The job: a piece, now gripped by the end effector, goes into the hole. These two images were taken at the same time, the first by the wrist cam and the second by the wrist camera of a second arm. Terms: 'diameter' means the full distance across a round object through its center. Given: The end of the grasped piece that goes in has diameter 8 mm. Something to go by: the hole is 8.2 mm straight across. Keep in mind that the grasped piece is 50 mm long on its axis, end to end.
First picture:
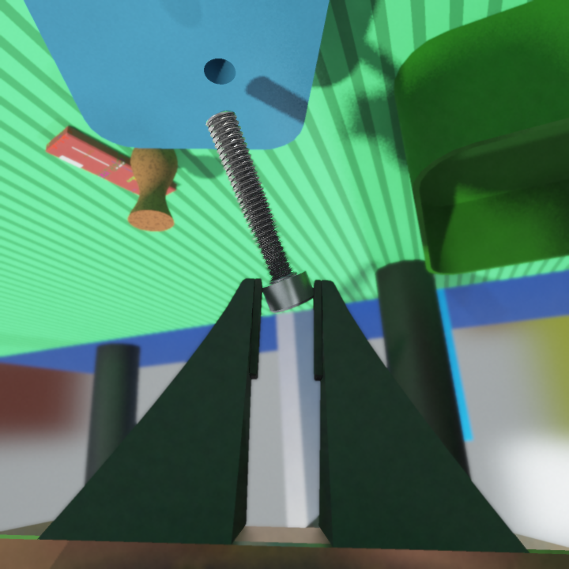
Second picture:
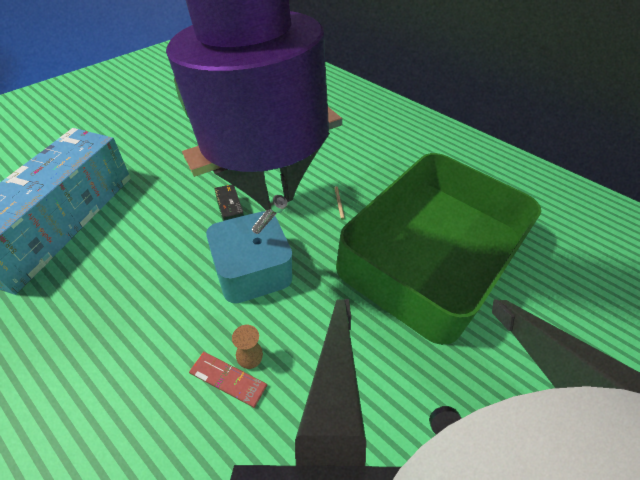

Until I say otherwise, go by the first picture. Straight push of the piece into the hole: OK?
No. Swing the piece's rear end 21° left and 21° toward the camera, pivoting on its tip. Then push it straight in.
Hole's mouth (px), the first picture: (219, 71)
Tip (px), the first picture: (220, 117)
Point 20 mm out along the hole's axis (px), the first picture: (220, 135)
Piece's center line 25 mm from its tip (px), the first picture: (257, 212)
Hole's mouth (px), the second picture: (257, 241)
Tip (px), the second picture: (256, 230)
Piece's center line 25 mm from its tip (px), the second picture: (267, 216)
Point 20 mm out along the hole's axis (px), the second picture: (255, 225)
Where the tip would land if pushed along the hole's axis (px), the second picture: (257, 241)
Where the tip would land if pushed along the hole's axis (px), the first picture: (220, 71)
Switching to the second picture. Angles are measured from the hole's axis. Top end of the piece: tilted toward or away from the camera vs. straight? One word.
toward
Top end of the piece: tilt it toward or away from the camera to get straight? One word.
away
